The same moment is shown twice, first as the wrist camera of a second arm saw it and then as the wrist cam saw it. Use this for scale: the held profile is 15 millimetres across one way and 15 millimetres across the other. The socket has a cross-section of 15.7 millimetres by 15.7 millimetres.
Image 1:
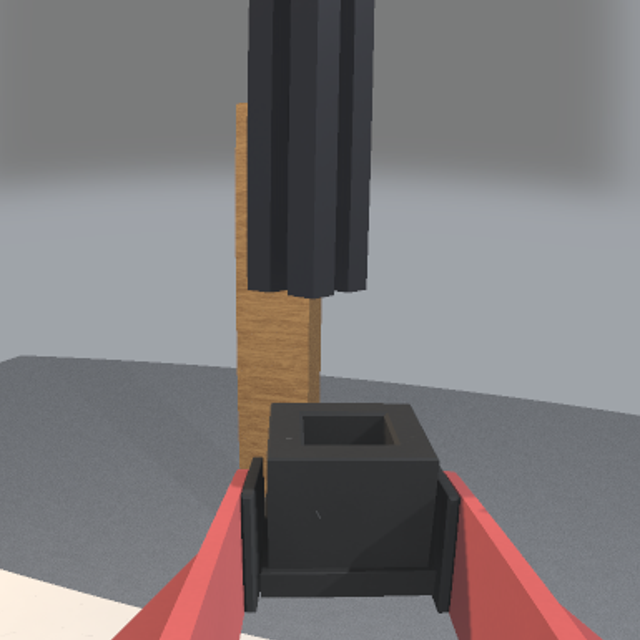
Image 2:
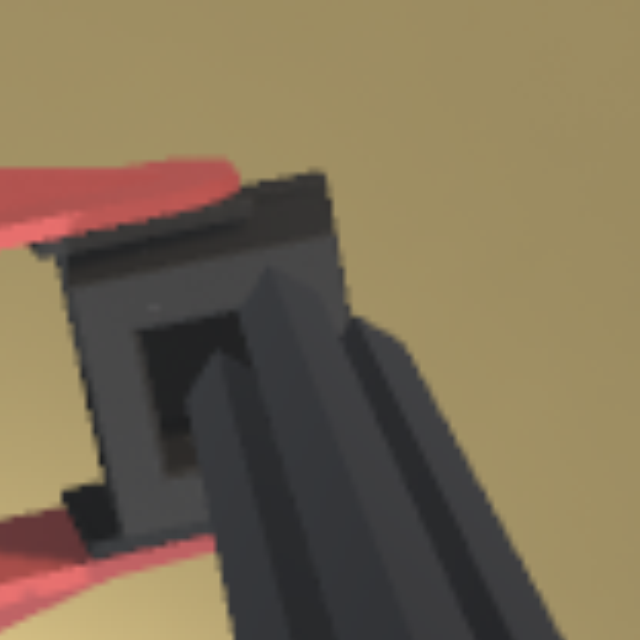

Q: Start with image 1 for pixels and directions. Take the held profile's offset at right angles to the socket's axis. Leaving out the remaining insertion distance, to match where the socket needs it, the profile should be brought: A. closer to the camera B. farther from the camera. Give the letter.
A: A

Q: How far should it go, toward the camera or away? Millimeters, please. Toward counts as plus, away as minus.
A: +6 mm
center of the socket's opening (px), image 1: [347, 427]
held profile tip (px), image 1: [307, 289]
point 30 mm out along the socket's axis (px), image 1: [352, 261]
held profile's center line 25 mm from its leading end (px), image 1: [309, 149]
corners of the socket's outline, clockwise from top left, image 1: [302, 412], [384, 413], [396, 443], [304, 443]
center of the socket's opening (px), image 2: [227, 388]
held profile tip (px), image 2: [294, 370]
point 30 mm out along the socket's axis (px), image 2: [249, 474]
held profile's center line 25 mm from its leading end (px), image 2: [322, 446]
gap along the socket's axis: 24 mm
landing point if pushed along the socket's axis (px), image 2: [272, 310]
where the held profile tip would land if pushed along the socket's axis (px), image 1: [305, 415]
